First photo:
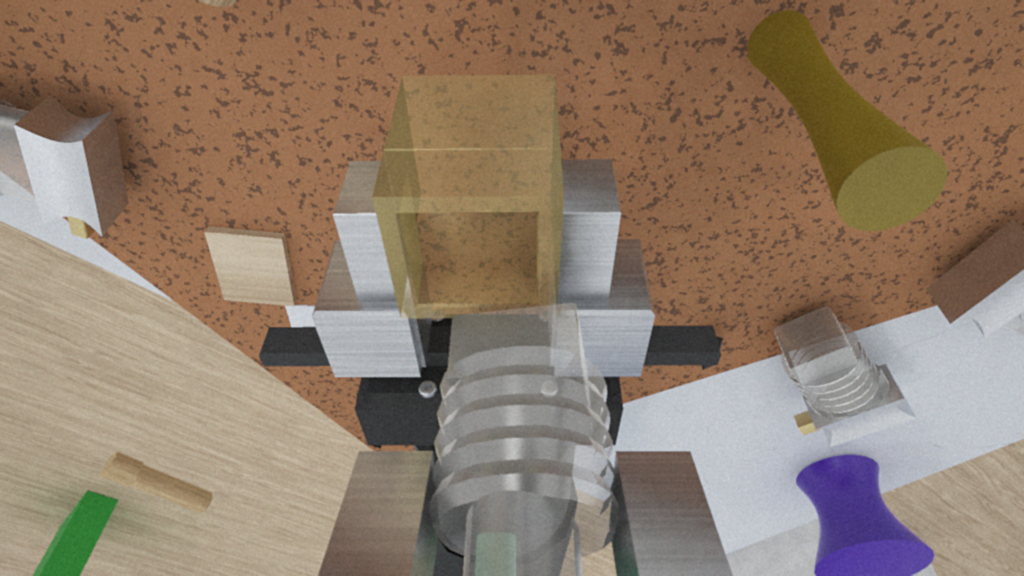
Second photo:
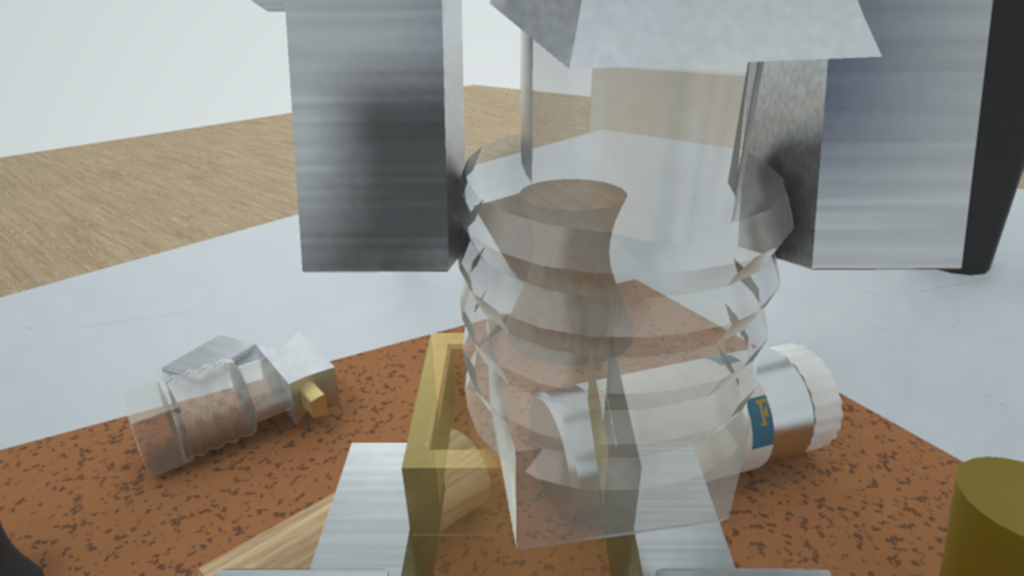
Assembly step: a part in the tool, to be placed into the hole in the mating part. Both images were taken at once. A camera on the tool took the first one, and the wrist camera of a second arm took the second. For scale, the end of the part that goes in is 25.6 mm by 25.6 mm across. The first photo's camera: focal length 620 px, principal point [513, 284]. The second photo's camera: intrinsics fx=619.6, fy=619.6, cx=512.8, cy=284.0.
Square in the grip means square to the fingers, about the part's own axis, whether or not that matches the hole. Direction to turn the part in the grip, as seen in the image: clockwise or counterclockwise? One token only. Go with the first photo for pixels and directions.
clockwise
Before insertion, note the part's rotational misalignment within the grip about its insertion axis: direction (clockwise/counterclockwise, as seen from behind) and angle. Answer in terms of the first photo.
Counterclockwise, 9°
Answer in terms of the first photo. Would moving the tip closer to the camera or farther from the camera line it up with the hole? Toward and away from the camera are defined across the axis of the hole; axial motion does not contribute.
Closer
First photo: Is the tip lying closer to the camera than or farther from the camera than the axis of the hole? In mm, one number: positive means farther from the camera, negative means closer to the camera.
20.0
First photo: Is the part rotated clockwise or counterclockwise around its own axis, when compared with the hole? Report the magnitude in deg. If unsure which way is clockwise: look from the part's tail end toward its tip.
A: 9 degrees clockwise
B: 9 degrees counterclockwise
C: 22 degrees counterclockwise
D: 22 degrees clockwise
B
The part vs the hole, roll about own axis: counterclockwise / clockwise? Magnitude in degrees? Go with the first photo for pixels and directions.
Counterclockwise, 9 degrees
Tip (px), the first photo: [523, 344]
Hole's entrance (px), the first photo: [473, 263]
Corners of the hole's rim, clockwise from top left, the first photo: [398, 214], [540, 213], [537, 305], [417, 305]
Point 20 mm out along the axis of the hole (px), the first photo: [467, 344]
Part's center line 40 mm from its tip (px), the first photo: [524, 527]
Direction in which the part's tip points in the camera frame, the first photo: [0.01, -0.74, 0.67]
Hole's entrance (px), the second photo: [521, 390]
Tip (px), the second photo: [595, 460]
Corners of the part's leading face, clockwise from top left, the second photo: [494, 410], [650, 393], [719, 521], [520, 549]
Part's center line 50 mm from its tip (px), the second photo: [624, 77]
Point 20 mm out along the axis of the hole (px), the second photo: [520, 287]
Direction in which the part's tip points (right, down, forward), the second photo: [0.01, 0.87, 0.49]
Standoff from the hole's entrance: 4.8 mm
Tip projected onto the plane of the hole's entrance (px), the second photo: [593, 485]
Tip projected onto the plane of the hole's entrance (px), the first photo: [523, 327]
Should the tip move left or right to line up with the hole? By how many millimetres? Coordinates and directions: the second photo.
Left, 11.4 mm
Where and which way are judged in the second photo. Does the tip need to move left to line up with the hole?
Yes
